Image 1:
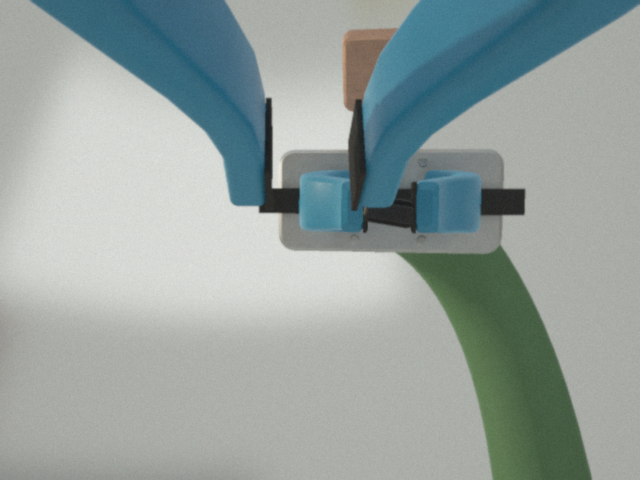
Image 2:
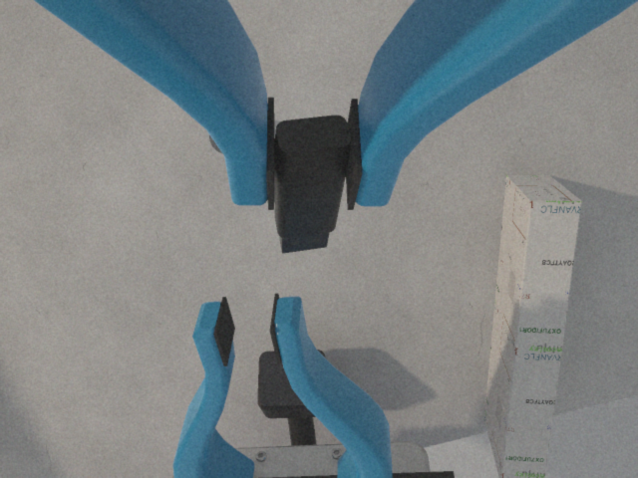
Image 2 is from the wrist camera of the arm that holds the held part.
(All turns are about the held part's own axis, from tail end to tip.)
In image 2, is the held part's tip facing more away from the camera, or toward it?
Away
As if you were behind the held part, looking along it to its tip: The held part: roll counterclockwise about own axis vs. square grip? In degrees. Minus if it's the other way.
9
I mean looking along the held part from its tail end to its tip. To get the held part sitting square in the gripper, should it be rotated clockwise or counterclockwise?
Clockwise
